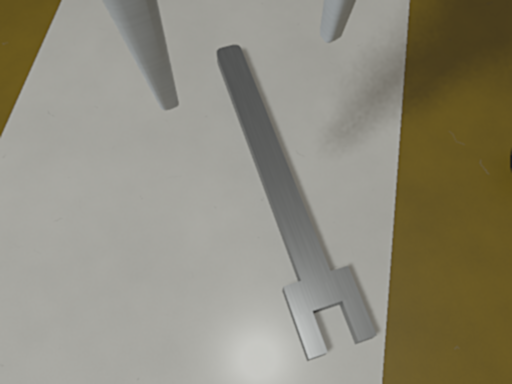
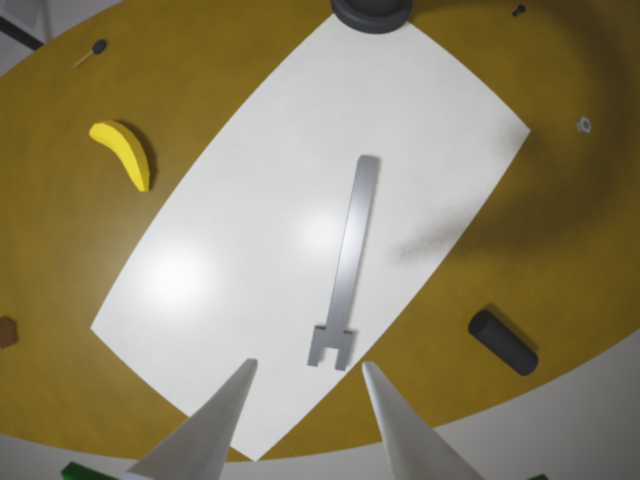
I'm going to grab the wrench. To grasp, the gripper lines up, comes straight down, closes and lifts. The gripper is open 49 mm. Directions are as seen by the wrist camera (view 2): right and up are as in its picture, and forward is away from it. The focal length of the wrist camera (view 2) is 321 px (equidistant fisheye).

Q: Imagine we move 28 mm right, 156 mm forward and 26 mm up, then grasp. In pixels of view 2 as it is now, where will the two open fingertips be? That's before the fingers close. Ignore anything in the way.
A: (319, 274) and (371, 275)

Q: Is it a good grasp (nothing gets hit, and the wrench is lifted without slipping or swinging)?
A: Yes

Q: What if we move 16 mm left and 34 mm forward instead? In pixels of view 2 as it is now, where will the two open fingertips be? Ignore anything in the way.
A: (242, 340) and (327, 344)

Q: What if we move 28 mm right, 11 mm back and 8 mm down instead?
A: (317, 390) and (424, 387)

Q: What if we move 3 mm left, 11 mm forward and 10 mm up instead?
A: (255, 337) and (354, 340)

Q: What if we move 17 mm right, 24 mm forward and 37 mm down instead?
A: (299, 407) and (384, 407)
